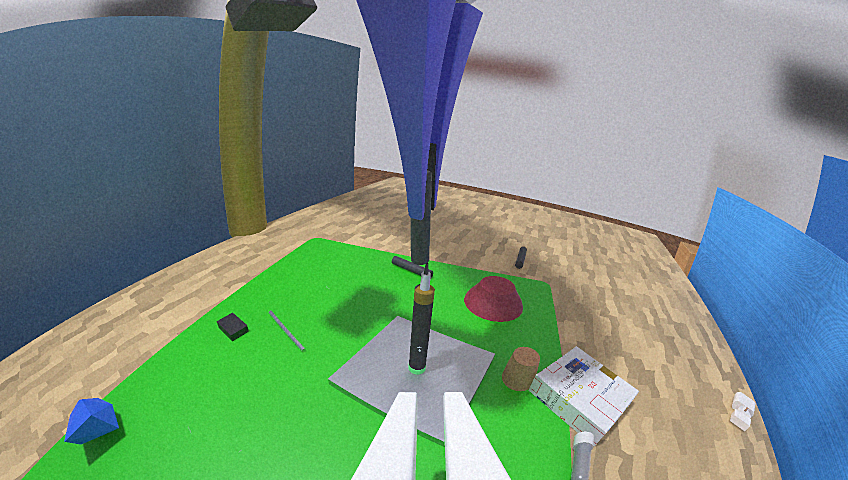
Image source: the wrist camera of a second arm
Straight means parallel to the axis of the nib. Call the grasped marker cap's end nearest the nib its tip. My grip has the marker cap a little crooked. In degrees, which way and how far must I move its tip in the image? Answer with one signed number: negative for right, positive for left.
3°

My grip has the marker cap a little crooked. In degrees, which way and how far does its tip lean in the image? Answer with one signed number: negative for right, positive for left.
-3°

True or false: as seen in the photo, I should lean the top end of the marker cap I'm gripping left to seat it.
False

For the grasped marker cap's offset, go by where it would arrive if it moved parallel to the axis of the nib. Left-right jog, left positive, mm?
-5 mm

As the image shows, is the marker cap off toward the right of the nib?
No

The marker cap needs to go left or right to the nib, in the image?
Right

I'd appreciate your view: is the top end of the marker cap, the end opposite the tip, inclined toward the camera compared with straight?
Yes

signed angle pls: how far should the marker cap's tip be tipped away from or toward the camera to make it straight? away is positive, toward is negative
-8°

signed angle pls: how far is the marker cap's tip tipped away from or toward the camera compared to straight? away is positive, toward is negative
+8°
